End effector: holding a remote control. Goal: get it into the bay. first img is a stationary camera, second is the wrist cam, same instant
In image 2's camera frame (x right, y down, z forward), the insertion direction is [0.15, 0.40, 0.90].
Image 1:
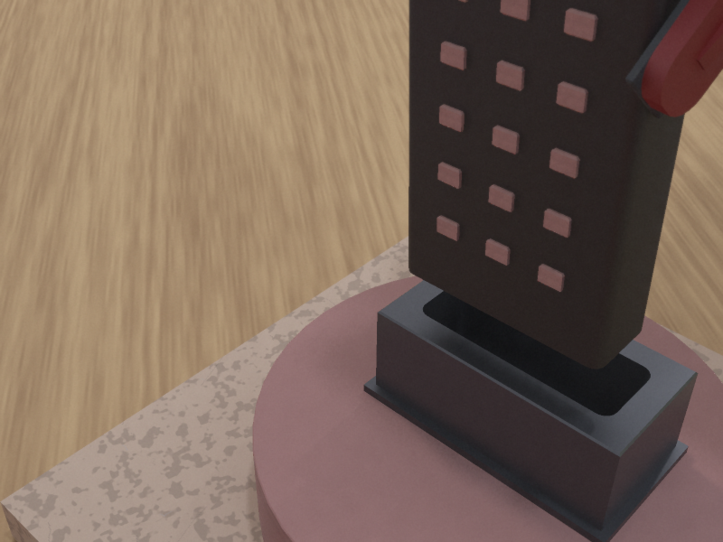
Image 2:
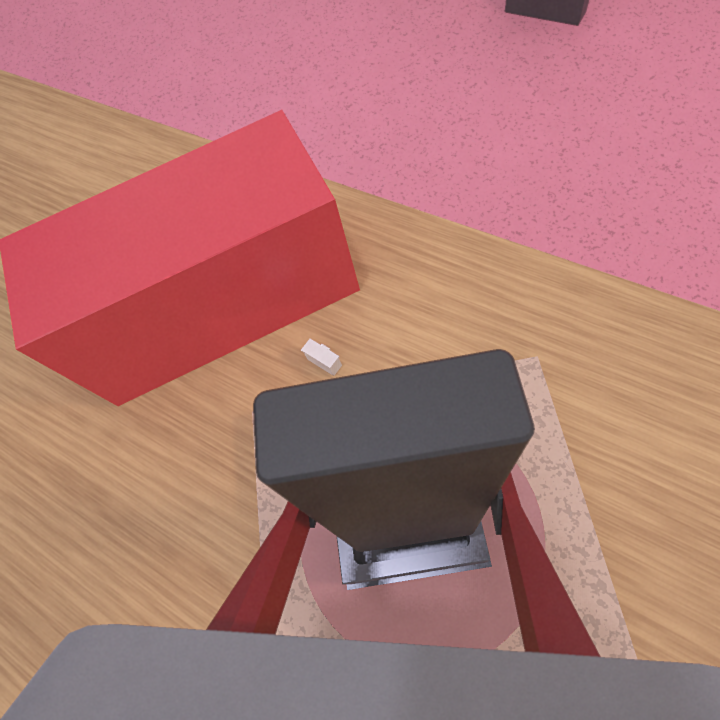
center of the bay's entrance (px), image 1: (532, 340)
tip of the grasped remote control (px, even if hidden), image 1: (519, 299)
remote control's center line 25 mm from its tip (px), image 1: (529, 196)
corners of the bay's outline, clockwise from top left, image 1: (417, 310), (467, 273), (656, 372), (608, 420)
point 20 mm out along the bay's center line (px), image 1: (543, 265)
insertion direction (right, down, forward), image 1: [0.00, 0.79, 0.61]
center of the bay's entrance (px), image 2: (408, 532)
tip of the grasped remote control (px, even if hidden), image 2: (411, 520)
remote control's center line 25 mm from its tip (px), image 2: (409, 510)
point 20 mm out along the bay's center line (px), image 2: (405, 527)
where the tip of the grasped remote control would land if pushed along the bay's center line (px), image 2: (412, 524)
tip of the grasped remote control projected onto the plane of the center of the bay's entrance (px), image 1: (513, 342)

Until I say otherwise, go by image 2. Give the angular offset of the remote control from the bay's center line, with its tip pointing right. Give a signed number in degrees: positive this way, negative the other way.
-1

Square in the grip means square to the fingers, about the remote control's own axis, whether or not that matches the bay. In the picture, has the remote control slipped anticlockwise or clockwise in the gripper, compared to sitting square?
anticlockwise

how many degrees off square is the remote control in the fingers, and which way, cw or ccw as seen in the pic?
11° ccw

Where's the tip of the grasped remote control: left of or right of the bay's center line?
right

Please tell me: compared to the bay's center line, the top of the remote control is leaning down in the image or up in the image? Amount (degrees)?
up, 2°

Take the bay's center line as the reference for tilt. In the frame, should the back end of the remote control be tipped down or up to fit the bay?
down

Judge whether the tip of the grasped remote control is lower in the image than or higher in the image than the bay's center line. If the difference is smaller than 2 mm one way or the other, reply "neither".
higher

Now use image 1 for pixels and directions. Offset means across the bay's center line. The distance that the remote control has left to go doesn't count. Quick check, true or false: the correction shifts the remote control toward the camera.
False
